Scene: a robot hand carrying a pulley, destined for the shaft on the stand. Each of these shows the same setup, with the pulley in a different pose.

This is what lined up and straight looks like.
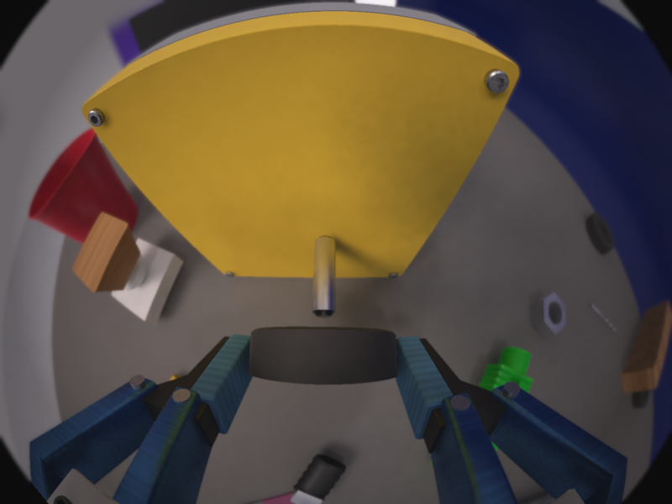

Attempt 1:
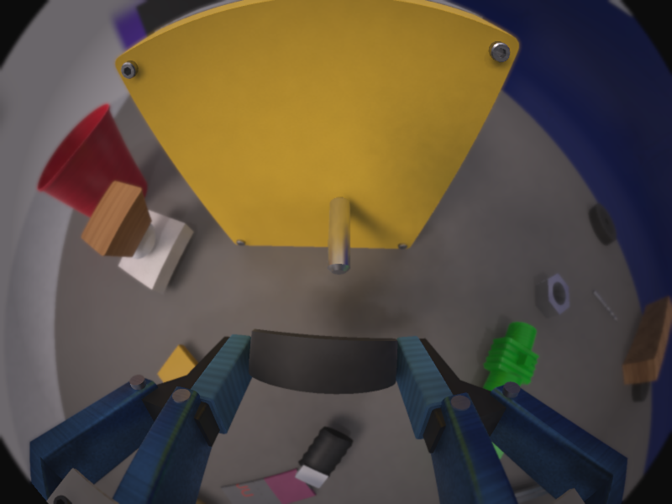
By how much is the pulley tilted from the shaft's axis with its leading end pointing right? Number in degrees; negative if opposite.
1.9
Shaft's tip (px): (338, 272)
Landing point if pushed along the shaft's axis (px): (327, 274)
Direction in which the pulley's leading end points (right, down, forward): [0.06, -0.93, 0.35]
